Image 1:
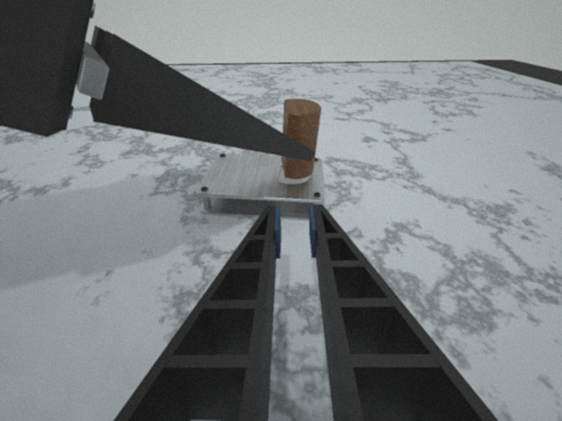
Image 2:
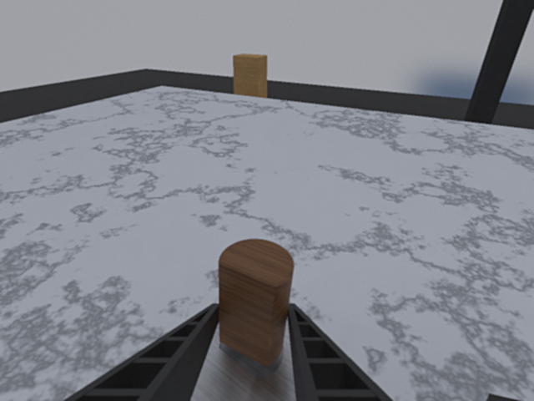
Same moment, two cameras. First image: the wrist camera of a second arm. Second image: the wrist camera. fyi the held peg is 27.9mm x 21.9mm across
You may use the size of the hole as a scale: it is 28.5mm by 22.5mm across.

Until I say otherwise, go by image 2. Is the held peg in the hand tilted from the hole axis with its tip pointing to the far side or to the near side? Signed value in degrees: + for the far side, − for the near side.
0
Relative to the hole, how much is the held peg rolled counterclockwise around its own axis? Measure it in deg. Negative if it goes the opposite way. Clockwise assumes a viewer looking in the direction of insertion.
10
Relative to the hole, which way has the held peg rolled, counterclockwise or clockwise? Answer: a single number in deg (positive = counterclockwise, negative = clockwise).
10
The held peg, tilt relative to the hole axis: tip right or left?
left
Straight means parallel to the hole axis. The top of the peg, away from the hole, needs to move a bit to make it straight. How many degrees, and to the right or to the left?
3° to the left
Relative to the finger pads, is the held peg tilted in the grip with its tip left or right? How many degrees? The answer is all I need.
left, 5°
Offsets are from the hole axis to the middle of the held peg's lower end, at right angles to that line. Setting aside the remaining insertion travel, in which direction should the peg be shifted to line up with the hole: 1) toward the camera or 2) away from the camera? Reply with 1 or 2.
1
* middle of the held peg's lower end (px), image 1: (293, 169)
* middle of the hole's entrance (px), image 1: (291, 173)
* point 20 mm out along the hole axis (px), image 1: (292, 147)
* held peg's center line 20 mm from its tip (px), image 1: (296, 143)
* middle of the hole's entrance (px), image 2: (251, 349)
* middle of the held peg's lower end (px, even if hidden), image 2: (251, 340)
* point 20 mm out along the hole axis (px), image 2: (250, 317)
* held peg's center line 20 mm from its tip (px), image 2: (253, 308)
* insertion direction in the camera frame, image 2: [-0.01, 0.87, 0.50]
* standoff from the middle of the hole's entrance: 3.0 mm
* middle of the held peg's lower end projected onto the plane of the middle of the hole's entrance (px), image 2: (251, 344)
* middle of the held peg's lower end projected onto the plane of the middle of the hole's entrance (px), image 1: (293, 172)
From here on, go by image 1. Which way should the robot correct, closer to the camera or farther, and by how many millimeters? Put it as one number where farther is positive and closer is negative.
-1.2 mm
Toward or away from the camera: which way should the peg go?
Toward the camera
